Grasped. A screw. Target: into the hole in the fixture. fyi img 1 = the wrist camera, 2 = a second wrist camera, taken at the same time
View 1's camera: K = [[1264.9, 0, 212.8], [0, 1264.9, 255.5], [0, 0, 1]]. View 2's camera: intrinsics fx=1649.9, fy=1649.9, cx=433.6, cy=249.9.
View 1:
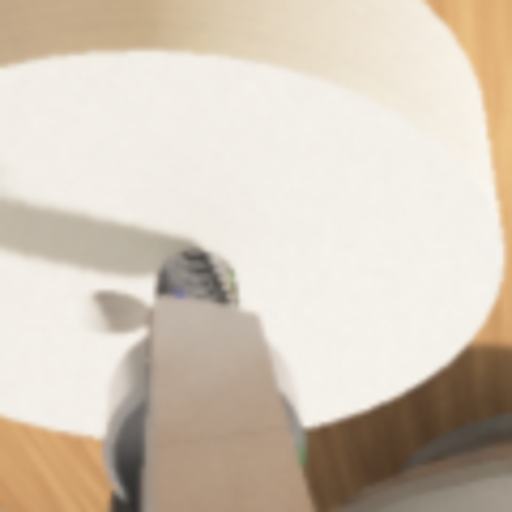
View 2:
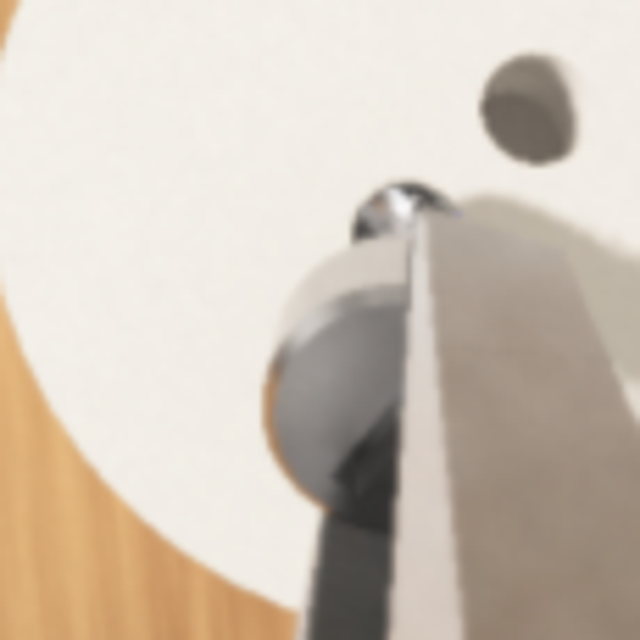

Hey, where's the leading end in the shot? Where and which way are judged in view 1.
[196, 284]

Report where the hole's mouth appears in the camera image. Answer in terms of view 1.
[110, 313]

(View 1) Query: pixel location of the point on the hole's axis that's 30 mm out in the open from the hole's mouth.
[97, 495]

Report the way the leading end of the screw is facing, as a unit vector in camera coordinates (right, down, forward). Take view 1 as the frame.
[-0.04, -0.44, 0.90]

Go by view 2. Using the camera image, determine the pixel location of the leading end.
[408, 230]

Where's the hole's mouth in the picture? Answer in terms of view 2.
[537, 108]

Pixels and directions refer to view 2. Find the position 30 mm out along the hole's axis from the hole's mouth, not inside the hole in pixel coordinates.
[589, 41]

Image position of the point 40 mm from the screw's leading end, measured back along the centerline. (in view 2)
[401, 408]

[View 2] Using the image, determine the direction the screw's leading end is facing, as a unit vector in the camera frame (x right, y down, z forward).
[0.00, -0.37, 0.93]

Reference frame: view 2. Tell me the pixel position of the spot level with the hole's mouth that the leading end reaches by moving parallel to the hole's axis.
[404, 235]

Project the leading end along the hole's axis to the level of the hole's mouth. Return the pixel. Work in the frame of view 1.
[196, 258]

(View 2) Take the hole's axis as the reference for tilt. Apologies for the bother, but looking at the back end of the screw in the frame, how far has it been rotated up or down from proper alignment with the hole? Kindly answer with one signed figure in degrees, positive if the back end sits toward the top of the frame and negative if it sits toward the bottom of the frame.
-29°

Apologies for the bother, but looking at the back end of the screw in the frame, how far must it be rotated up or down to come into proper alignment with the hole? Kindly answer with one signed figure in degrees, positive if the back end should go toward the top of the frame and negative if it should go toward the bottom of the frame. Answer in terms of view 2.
+29°

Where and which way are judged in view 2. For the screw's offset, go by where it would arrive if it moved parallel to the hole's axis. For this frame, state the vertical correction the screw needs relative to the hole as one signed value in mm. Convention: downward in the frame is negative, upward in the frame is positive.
+14.0 mm

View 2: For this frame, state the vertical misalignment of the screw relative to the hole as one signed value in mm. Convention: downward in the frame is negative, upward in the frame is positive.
-14.0 mm

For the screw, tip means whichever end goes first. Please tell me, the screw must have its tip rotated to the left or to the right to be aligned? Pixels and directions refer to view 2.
To the left.

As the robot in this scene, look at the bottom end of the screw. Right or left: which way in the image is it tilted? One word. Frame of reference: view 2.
right

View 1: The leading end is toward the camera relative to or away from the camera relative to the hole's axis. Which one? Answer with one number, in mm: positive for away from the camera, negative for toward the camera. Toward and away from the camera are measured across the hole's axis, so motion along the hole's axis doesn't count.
-15.9

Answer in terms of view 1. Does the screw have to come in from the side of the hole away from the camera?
No

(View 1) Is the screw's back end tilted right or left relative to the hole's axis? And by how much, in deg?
Right, 1°
